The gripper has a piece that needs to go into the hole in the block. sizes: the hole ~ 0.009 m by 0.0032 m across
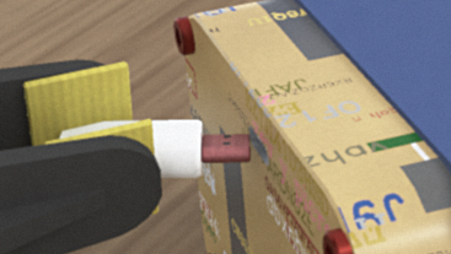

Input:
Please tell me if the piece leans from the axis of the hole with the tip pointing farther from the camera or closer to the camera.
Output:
Closer
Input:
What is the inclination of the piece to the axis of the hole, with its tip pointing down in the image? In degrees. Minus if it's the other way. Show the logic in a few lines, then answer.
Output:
Tip at (250, 148)
10 mm back along its center line: (180, 148)
If it were straight, that would be at (183, 162)
The difference has a component of 14.4 px up in the image
At about 7.0 px/mm, that's 14.4 / 7.0 = 2.1 mm
Its tail end leans asin(2.1 / 10) = 12° that way, so its tip points down in the image
Answer: +12
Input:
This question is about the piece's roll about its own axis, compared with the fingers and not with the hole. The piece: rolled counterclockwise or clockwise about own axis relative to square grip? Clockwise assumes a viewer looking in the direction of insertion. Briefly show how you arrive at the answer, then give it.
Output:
Across its tip, its midline runs from (250, 139) to (250, 156)
Square in the fingers, that would run from (250, 141) to (250, 154)
So it's rolled about 27° counterclockwise
Answer: Counterclockwise
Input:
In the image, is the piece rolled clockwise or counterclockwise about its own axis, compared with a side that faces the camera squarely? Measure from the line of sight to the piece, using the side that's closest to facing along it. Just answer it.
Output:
Clockwise
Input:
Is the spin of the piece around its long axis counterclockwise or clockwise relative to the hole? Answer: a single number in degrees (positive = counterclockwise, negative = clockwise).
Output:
+12
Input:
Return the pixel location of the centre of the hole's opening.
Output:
(258, 145)
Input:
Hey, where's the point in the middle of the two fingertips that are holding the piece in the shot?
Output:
(142, 137)
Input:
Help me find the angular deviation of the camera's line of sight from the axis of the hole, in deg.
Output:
76°
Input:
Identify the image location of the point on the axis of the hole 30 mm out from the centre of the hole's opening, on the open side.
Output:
(52, 191)
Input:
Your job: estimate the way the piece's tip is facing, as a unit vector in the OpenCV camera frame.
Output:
[1.00, -0.01, 0.05]
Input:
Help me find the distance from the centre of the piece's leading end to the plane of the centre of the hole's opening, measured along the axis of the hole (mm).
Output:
1.3 mm
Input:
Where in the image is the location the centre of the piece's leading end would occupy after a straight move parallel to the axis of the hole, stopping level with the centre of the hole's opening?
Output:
(258, 146)
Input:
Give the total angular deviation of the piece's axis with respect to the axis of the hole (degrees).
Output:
18°
